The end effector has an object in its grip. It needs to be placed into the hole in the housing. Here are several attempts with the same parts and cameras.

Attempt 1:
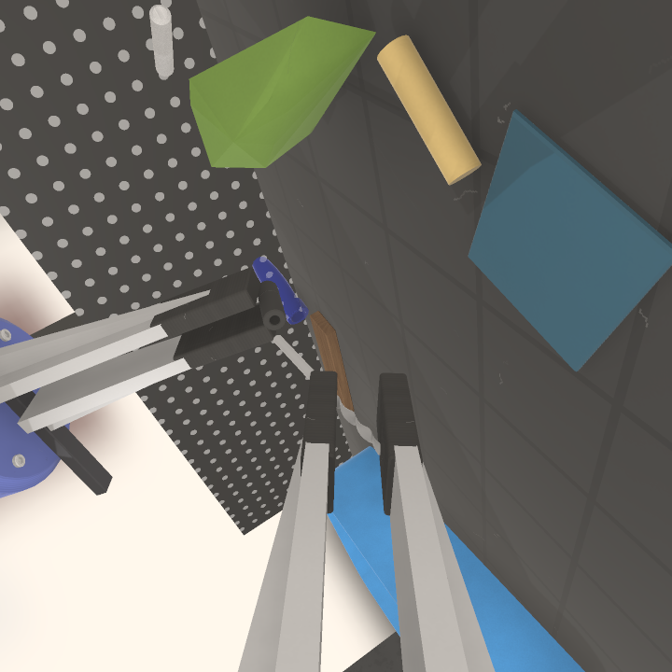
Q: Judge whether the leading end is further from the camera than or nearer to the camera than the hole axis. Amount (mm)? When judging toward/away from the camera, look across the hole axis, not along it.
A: further, 3.7 mm
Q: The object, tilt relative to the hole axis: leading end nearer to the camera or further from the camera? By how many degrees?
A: nearer, 10°
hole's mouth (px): (274, 320)
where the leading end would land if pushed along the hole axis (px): (275, 330)

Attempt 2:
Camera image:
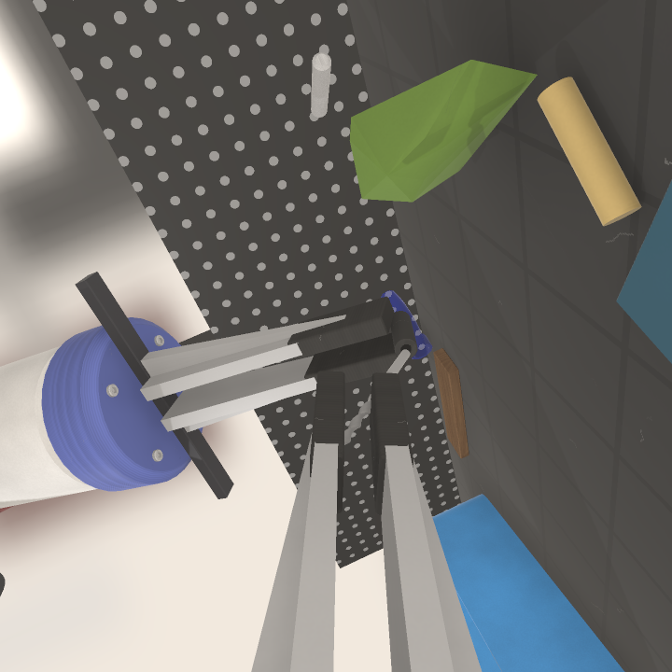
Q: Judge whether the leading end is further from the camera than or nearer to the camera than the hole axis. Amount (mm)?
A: further, 1.0 mm
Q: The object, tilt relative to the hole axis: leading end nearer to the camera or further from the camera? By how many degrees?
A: further, 7°
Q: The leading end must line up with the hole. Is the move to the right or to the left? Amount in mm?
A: right, 0.3 mm
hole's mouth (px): (406, 349)
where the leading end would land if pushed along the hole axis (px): (405, 352)

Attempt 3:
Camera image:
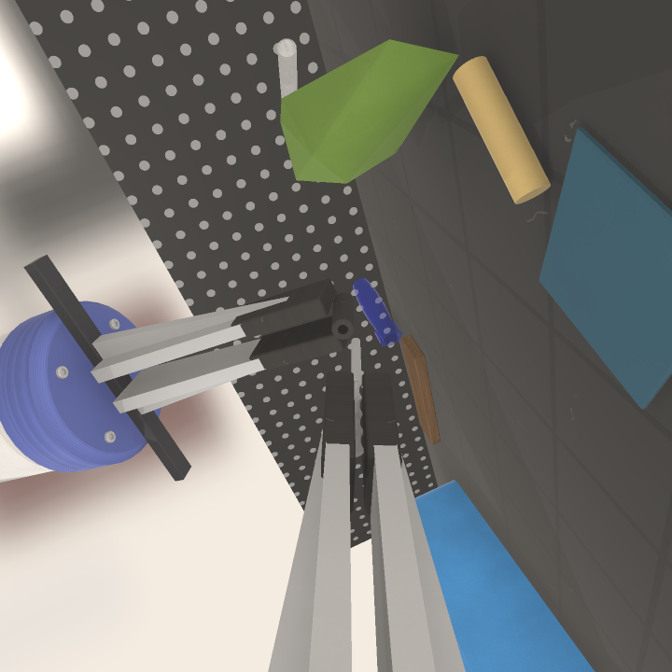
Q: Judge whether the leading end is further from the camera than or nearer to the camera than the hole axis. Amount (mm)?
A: further, 2.8 mm
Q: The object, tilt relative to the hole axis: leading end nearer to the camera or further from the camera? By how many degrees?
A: nearer, 2°
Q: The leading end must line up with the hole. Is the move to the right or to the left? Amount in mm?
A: left, 4.2 mm
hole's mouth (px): (343, 329)
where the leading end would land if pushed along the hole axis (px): (355, 337)
